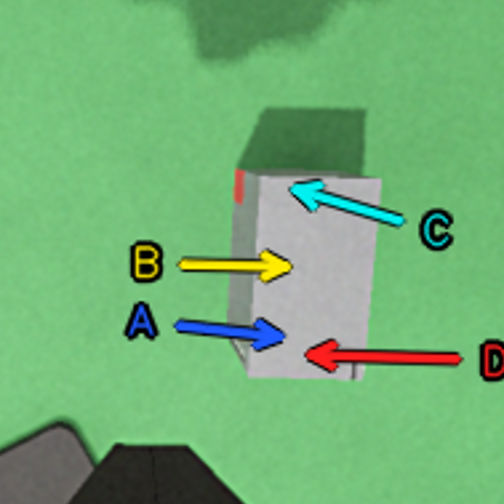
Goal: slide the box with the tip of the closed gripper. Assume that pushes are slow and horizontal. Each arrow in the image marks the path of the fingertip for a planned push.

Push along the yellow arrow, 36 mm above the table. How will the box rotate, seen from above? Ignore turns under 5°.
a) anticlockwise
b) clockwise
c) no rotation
c
